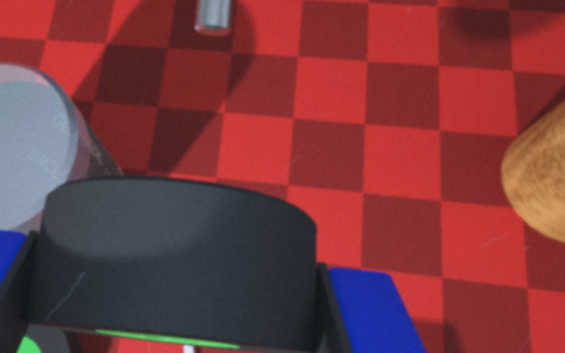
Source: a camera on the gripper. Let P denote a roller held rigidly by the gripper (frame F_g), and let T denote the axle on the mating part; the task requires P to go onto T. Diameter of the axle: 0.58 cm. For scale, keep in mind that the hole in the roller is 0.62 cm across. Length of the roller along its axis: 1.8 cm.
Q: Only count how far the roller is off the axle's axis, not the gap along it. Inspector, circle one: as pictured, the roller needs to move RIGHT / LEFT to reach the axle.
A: Right
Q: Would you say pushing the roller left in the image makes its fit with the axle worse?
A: Yes
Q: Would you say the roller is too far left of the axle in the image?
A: Yes
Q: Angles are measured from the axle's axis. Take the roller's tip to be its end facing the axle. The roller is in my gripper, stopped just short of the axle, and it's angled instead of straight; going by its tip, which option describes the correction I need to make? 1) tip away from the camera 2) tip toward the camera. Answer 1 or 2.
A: 2
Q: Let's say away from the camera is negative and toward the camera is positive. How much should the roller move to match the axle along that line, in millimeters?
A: -3 mm
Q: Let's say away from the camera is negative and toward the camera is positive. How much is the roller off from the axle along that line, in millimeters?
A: +3 mm
